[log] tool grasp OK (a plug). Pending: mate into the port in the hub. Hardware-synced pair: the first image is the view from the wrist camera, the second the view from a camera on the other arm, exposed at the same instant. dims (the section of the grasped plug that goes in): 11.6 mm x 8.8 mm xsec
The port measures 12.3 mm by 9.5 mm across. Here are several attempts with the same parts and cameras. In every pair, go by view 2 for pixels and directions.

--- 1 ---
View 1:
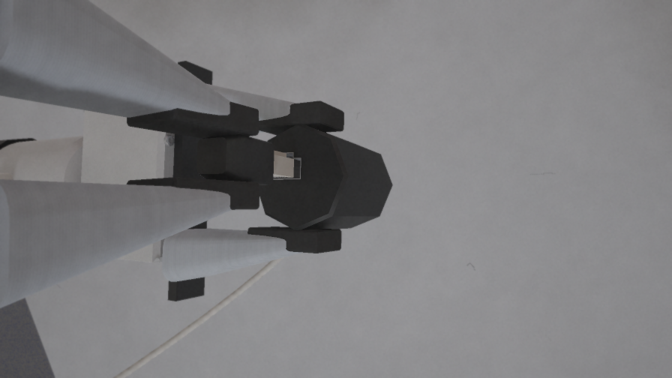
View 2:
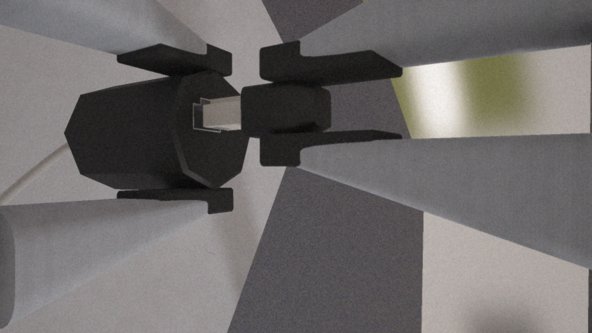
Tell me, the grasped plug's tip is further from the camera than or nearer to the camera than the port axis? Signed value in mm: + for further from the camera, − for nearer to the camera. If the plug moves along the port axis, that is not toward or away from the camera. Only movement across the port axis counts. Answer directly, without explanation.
-0.2

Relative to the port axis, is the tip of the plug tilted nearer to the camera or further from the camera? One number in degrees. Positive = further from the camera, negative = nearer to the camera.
0

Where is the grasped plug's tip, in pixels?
x=215, y=118

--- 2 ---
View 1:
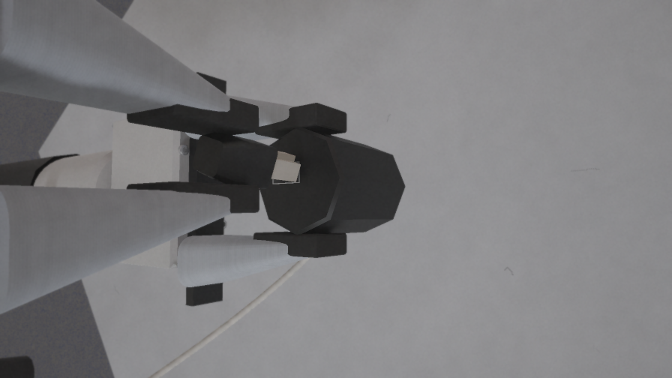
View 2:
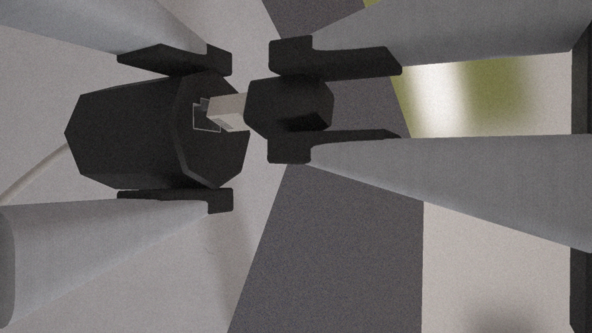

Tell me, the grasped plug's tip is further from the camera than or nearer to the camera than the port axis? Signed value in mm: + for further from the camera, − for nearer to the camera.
2.8

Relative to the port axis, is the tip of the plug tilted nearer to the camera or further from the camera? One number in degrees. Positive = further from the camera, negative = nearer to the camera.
-1

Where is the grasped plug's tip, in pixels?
x=219, y=115

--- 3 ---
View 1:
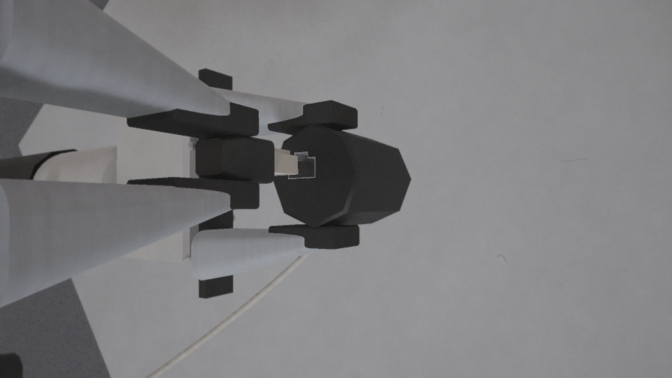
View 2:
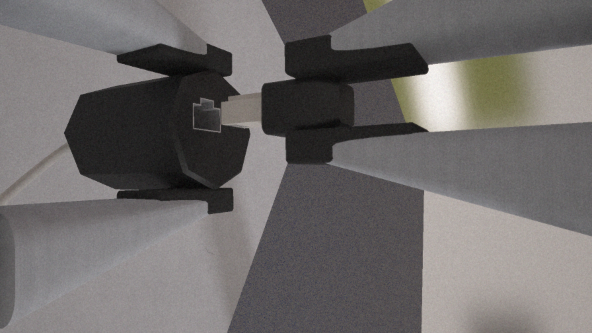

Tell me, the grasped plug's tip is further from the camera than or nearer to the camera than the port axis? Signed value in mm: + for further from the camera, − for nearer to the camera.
0.0

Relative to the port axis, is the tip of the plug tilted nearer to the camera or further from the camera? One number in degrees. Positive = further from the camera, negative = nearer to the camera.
0

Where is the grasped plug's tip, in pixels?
x=232, y=115

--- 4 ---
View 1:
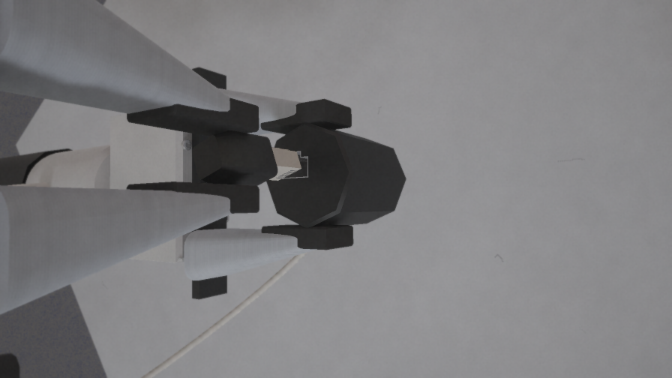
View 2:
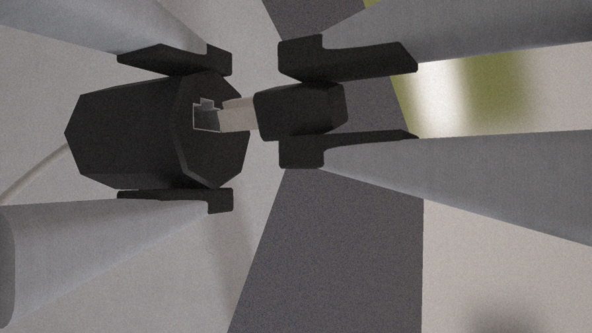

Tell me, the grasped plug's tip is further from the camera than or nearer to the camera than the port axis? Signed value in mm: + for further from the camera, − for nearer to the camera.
2.4

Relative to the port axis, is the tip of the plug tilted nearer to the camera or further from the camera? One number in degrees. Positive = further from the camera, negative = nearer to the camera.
3

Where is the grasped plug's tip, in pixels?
x=230, y=118

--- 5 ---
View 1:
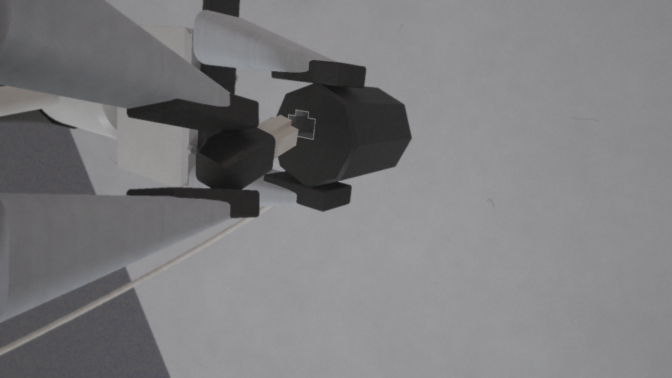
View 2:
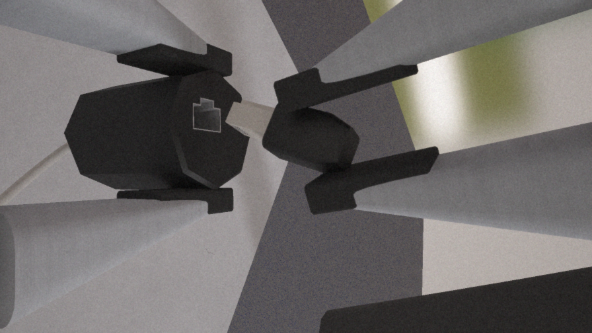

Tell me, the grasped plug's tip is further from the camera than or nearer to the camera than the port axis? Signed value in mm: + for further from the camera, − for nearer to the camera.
1.1

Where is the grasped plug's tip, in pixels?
x=238, y=118
